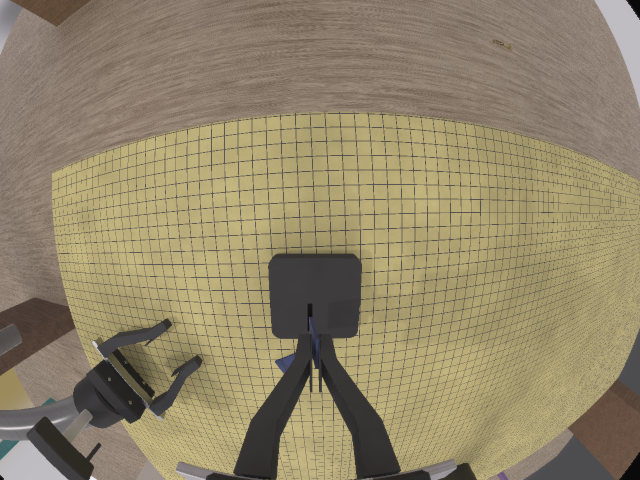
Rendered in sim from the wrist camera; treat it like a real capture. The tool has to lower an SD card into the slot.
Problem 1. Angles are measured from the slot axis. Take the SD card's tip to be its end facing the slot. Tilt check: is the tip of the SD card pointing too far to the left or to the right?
left
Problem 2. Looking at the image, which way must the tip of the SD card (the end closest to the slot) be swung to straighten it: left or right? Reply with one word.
right
